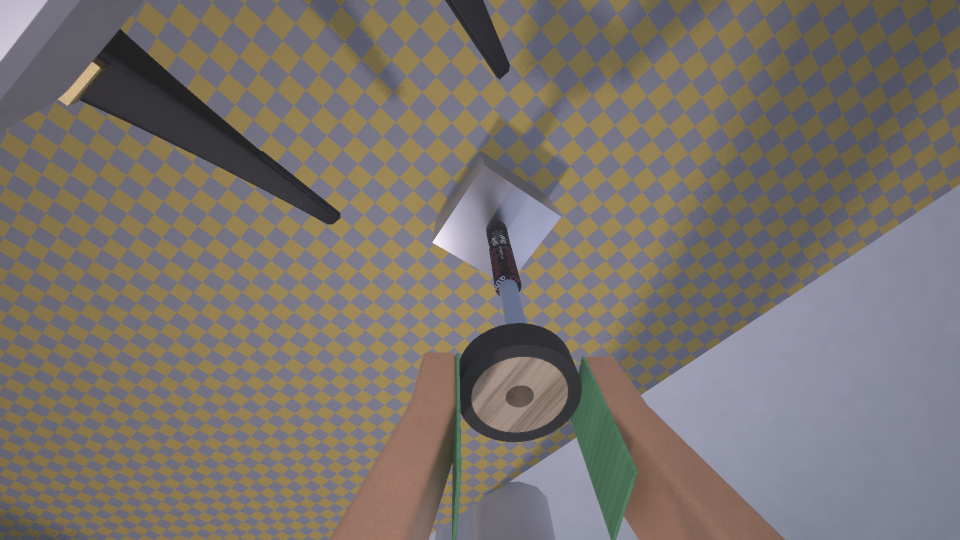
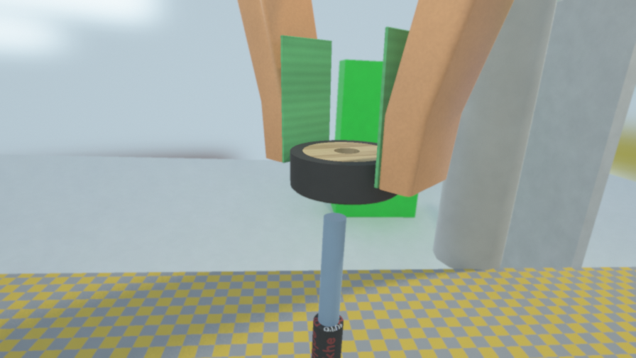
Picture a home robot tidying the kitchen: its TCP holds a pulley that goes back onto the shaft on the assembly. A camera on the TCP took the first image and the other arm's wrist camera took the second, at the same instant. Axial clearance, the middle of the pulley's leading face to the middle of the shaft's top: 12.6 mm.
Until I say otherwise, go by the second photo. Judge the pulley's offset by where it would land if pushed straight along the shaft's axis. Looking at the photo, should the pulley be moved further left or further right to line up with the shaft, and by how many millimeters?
Further left, 3 mm

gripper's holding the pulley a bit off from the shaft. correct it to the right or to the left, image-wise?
to the left

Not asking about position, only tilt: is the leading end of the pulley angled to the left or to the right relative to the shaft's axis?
right

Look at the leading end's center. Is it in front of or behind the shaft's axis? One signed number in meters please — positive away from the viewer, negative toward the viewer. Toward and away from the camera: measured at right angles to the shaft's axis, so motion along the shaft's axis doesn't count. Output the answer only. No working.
-0.002

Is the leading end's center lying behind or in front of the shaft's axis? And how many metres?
0.002 m in front
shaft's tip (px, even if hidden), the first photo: (520, 347)
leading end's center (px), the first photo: (514, 370)
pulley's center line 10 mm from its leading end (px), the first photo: (518, 392)
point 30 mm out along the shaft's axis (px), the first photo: (533, 411)
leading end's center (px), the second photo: (345, 185)
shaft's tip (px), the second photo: (335, 217)
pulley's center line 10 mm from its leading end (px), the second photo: (346, 156)
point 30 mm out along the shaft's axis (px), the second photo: (340, 132)
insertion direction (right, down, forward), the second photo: [-0.05, 0.96, 0.29]
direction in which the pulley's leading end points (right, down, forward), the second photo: [-0.02, 0.95, 0.30]
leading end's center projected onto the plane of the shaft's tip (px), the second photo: (342, 220)
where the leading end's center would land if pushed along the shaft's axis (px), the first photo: (510, 346)

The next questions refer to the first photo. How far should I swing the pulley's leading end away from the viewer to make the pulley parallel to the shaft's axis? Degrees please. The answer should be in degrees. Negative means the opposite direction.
-1.3
